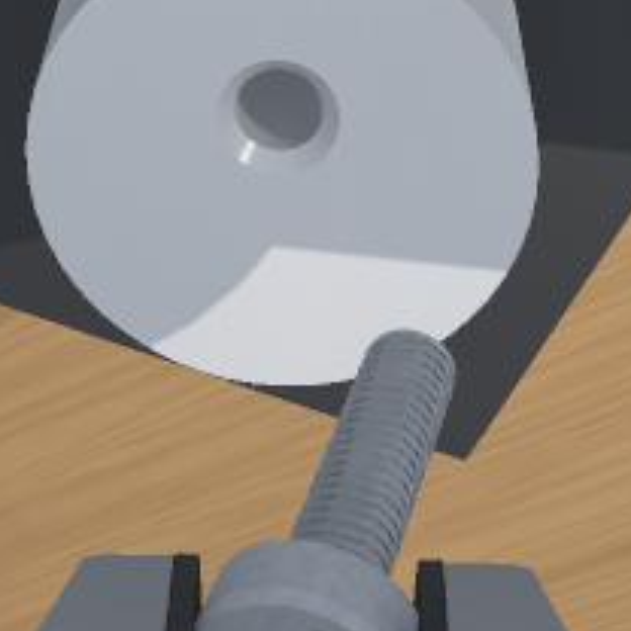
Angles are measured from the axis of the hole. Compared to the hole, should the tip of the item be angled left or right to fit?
Left.
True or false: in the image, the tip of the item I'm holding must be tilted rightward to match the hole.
False
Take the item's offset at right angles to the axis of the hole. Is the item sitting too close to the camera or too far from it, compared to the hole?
Too far
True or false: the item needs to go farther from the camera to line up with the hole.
False
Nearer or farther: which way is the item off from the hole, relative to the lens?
Farther
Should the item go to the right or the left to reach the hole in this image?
The left
